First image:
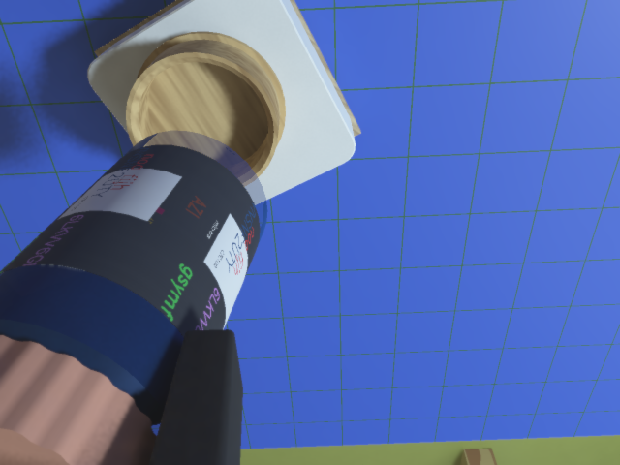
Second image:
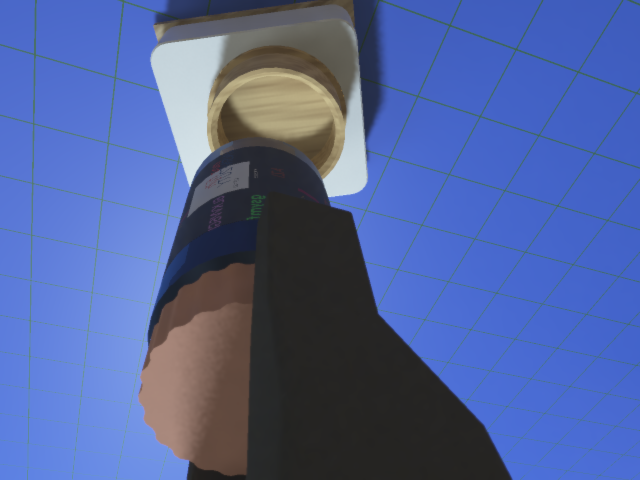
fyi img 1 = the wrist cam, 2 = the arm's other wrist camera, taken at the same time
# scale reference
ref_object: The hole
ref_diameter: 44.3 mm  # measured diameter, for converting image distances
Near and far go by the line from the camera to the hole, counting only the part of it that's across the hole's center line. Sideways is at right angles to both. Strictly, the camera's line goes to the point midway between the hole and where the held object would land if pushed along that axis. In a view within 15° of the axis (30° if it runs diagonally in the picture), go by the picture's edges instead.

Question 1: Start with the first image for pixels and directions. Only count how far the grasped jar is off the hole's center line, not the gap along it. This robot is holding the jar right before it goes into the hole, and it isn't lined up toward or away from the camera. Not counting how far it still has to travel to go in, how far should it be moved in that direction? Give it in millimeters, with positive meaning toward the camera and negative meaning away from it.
+1 mm
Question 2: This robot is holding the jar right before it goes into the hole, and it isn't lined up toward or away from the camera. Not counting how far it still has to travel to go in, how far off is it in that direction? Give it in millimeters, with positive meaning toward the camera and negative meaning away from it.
-1 mm
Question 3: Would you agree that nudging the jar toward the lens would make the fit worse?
No
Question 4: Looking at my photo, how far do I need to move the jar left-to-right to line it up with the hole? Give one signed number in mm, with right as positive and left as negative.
-5 mm
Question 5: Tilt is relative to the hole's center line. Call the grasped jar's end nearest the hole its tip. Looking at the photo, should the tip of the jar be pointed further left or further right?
It should be pointed further left.
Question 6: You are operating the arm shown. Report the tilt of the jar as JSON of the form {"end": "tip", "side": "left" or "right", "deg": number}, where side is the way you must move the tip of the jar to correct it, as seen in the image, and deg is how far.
{"end": "tip", "side": "left", "deg": 8}
